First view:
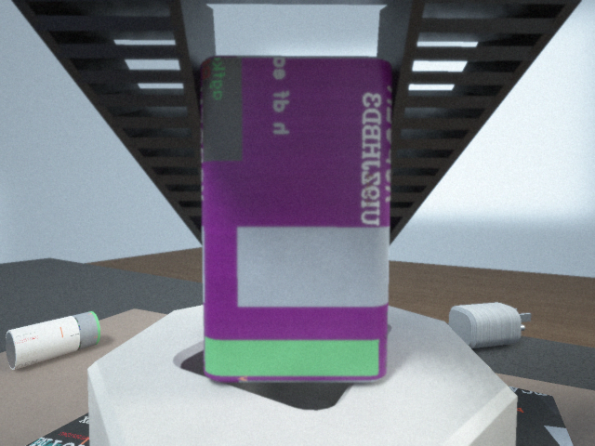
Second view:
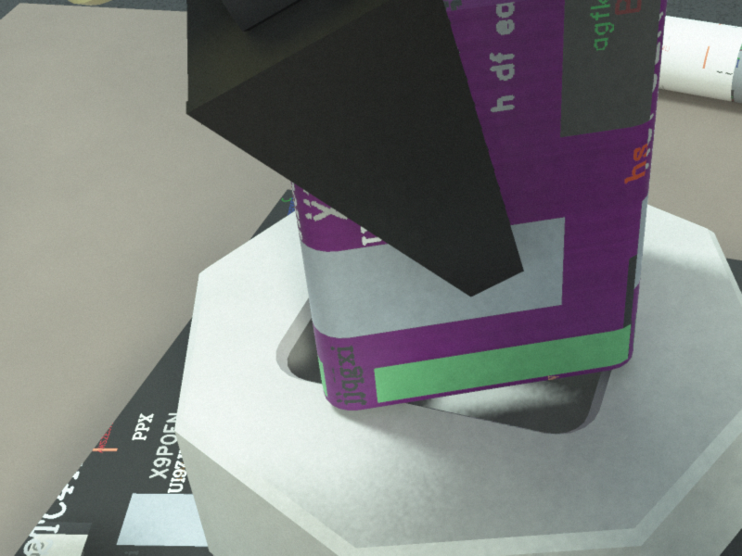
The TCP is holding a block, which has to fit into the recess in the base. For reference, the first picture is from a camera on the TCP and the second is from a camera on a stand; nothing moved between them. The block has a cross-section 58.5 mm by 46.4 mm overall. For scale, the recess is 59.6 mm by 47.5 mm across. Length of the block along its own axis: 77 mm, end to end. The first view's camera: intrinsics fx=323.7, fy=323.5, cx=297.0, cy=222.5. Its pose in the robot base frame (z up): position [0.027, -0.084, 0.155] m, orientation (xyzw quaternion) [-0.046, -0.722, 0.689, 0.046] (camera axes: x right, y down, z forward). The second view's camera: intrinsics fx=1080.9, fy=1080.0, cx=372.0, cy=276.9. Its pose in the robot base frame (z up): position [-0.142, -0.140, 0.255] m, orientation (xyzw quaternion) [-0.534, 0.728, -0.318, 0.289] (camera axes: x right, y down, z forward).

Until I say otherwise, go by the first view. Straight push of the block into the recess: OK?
No. Turn the block 29 degrees clockwise, as seen from its top. Then push it straight in.
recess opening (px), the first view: x=295, y=339
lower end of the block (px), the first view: x=295, y=335
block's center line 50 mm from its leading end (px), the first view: x=296, y=182
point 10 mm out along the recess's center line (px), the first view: x=295, y=309
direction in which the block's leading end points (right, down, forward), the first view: [0.00, 1.00, 0.05]
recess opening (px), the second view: x=459, y=316
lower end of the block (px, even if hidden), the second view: x=460, y=312
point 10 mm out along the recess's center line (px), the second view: x=457, y=277
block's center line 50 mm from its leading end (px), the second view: x=451, y=91
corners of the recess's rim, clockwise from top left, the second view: x=364, y=224, x=631, y=268, x=580, y=432, x=274, y=366
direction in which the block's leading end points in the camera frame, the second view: [0.08, 0.77, 0.63]
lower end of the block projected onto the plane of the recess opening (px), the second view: x=460, y=316
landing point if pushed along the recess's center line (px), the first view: x=295, y=339
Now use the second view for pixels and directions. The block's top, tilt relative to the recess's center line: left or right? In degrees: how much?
0 degrees
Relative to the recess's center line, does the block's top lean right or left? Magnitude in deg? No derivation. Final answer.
0 degrees
